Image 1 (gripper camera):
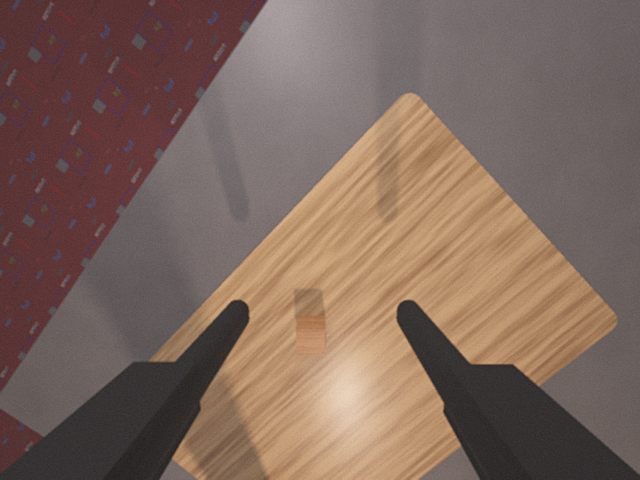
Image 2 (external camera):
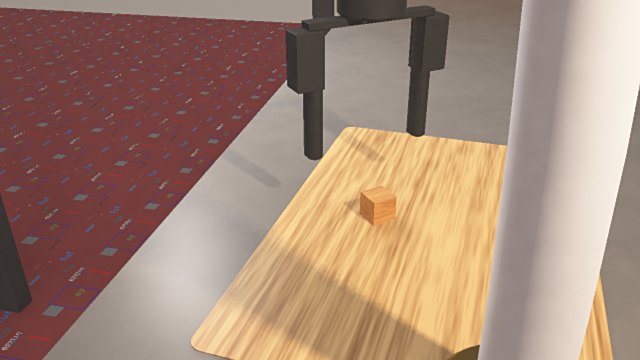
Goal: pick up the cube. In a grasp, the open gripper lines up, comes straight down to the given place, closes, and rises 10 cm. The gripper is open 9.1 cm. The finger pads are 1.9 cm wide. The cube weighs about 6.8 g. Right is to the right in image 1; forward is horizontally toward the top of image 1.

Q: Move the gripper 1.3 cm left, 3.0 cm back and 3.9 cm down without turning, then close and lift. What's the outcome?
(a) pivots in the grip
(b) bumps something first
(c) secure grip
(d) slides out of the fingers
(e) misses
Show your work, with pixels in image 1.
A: Open fingertips: (250, 325) and (364, 326)
Their height above the table: 1.3 cm
Way in: clear.
The fingers overlap it by 1.0 cm from their tips.
Width at the pads: 2.2 cm
Once gripped, the pads press on it head-on.
Weight: about 6.8 g
Center of mass: (311, 334), 0.7 cm horizontally from the middle of where it's gripped
The pads can hold that.
Answer: c
